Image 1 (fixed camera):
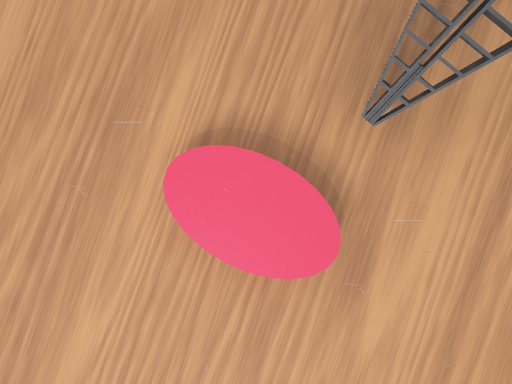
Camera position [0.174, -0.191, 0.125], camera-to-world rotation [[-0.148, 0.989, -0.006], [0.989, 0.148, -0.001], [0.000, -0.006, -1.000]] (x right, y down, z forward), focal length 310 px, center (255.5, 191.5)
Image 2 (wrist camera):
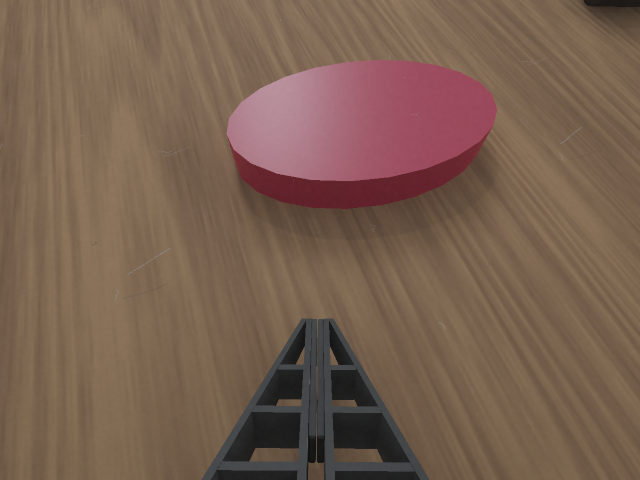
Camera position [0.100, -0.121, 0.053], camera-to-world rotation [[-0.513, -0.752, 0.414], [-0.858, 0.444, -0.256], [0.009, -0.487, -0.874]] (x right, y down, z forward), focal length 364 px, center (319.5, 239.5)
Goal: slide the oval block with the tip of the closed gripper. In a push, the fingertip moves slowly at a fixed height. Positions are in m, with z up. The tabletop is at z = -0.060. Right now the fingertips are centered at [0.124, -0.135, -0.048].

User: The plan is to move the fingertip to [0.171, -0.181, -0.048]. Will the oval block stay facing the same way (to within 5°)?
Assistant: Yes

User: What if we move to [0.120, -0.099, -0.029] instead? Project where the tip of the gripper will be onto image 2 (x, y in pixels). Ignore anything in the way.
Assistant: [172, 409]

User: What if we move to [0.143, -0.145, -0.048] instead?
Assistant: [313, 261]
